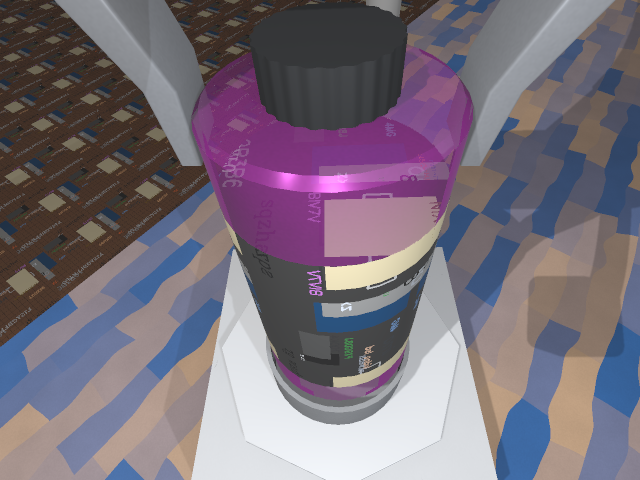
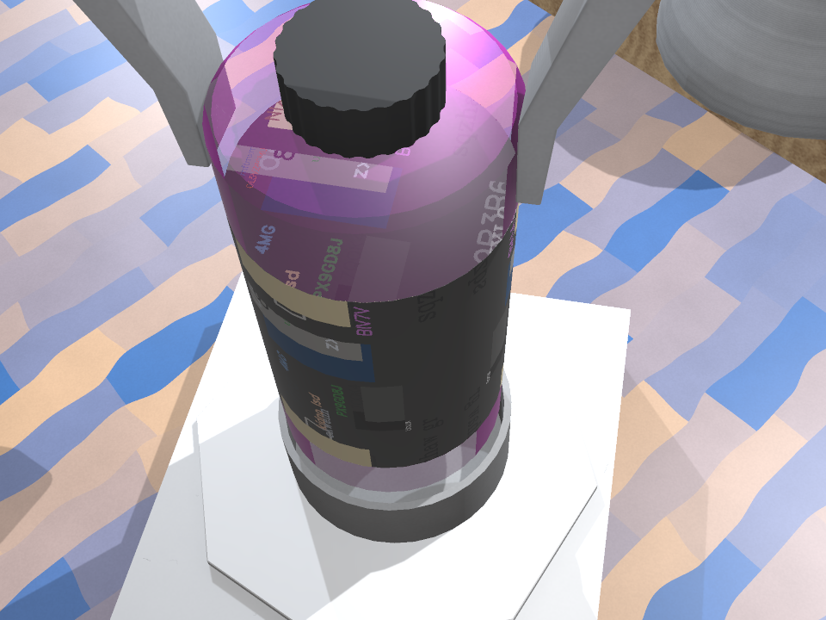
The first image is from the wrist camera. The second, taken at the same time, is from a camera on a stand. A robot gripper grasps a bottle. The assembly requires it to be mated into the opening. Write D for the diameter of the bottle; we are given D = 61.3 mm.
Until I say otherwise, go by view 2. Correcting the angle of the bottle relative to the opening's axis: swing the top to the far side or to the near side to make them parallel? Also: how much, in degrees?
Far side, 2 deg

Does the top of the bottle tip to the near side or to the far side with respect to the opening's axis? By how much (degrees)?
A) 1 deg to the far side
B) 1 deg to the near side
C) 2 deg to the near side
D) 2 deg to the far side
C

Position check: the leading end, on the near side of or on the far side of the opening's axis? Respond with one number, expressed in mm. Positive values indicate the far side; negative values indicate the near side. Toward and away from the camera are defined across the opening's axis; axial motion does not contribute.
0.2

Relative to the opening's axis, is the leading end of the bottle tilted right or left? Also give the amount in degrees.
Left, 1 deg

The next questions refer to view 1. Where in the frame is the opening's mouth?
[337, 336]

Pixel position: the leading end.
[338, 332]

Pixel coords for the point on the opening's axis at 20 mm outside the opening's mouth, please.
[337, 317]

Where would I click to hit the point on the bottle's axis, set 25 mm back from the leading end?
[337, 305]

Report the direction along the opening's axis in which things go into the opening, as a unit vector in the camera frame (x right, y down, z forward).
[0.02, 0.61, 0.80]

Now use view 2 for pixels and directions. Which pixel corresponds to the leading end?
[392, 393]

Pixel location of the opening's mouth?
[394, 401]

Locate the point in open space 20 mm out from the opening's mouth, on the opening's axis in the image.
[390, 364]

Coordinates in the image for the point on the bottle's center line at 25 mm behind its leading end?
[388, 349]

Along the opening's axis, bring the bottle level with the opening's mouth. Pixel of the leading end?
[393, 401]

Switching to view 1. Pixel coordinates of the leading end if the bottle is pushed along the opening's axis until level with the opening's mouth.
[338, 336]
